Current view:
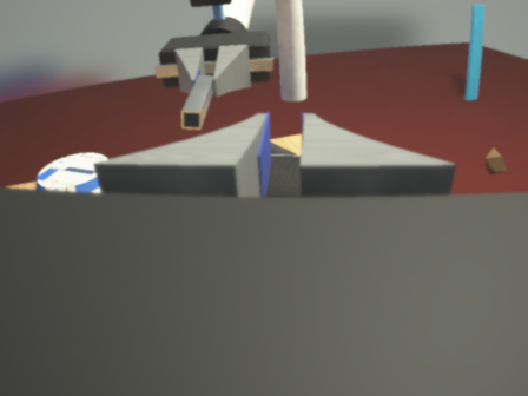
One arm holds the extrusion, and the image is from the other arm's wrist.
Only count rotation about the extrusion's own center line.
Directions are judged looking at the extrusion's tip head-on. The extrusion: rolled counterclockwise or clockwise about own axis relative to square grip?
Clockwise
